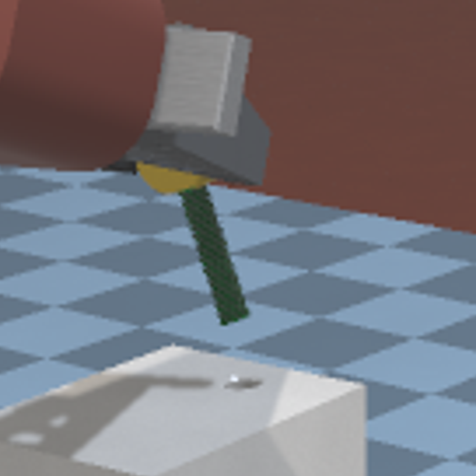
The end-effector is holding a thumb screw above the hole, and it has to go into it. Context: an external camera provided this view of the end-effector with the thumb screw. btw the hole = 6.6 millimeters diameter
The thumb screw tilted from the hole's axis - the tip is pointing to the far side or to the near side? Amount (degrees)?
Near side, 10 degrees
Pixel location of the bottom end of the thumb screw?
[235, 320]
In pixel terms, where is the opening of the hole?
[242, 382]
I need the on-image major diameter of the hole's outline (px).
37 px
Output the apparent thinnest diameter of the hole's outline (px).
11 px
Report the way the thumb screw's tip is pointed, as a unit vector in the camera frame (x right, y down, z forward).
[0.31, 0.95, 0.00]
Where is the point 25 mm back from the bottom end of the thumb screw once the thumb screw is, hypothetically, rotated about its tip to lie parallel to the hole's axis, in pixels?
[234, 183]
